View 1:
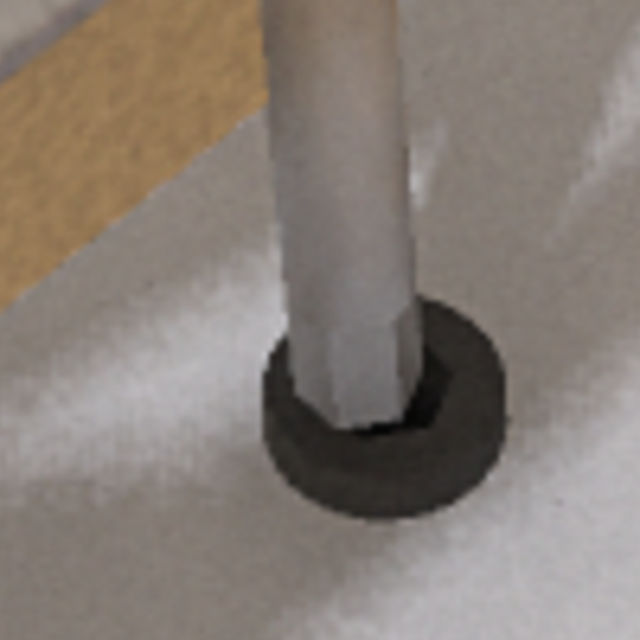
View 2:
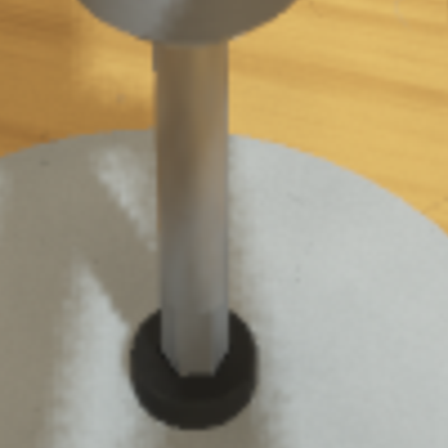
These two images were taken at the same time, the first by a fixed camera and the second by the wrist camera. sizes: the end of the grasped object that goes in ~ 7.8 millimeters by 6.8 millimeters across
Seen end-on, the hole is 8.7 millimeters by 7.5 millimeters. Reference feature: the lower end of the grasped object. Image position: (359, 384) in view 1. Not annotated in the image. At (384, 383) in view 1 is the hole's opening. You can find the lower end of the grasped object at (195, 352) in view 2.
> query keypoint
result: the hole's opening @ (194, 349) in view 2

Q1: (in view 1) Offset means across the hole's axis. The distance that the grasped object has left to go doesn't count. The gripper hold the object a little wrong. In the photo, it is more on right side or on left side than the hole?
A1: Left side

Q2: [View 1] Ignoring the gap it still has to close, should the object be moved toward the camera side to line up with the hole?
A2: No

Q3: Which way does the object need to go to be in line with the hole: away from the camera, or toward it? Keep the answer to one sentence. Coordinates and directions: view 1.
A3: It needs to go away from the camera.

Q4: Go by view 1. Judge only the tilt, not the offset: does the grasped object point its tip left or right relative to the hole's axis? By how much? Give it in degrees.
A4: right, 2°
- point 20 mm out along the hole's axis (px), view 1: (380, 172)
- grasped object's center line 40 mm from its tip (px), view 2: (190, 66)
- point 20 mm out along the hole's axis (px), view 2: (196, 211)
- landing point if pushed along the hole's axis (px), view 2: (195, 363)
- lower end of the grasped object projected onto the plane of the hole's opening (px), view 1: (359, 401)

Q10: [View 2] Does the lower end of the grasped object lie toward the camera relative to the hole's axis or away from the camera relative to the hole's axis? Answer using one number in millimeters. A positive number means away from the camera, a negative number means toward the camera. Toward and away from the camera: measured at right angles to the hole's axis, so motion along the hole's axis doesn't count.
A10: -2.0

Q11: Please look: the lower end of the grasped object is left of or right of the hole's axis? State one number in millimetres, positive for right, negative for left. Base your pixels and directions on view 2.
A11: +0.1

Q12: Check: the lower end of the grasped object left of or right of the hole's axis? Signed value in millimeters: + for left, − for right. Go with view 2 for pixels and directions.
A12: -0.1
